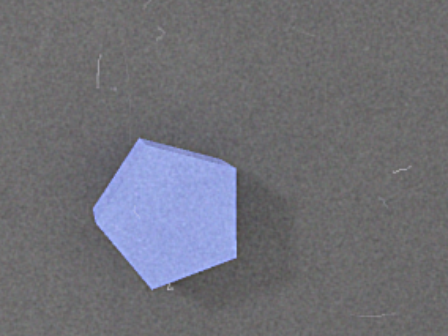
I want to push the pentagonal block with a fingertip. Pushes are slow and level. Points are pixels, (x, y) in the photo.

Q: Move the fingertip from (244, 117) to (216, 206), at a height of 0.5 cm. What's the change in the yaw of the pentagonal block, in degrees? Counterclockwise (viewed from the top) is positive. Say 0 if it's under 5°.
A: -31

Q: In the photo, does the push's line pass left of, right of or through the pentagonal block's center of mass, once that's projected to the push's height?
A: Right of it

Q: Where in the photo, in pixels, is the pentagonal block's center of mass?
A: (168, 210)

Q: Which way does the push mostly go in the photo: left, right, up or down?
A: down
